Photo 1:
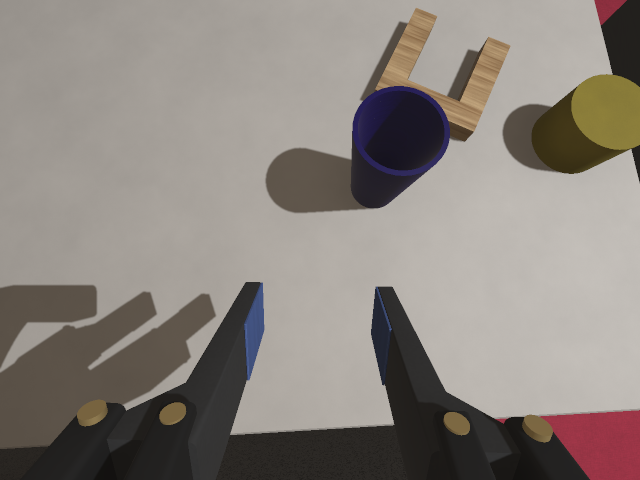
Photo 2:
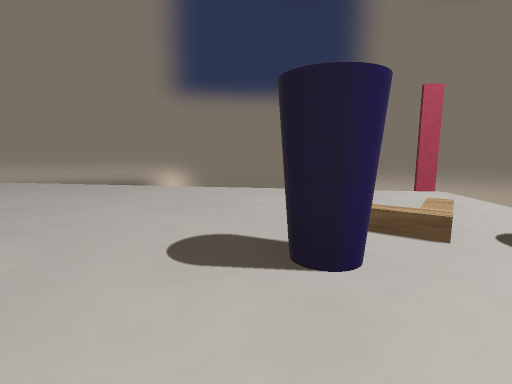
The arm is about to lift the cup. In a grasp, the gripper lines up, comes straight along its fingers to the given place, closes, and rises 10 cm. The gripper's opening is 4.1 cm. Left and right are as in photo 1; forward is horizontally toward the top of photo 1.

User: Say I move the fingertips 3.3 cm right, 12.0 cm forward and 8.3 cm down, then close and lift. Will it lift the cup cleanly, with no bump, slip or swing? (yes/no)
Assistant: yes

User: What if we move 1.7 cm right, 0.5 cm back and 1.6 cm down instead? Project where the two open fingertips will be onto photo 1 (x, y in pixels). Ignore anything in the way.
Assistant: (311, 316) and (408, 320)

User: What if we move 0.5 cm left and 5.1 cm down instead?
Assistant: (271, 304) and (348, 307)

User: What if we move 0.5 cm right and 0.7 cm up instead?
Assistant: (275, 307) and (391, 311)

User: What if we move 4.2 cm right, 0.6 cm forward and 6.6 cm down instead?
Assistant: (356, 294) and (426, 296)

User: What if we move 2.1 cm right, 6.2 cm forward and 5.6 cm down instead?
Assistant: (319, 196) and (390, 198)

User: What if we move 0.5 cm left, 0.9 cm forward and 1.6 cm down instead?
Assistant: (259, 285) and (355, 288)

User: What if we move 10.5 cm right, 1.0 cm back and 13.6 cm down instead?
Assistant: (426, 315) and (478, 316)

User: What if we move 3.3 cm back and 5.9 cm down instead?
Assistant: (280, 366) and (356, 369)
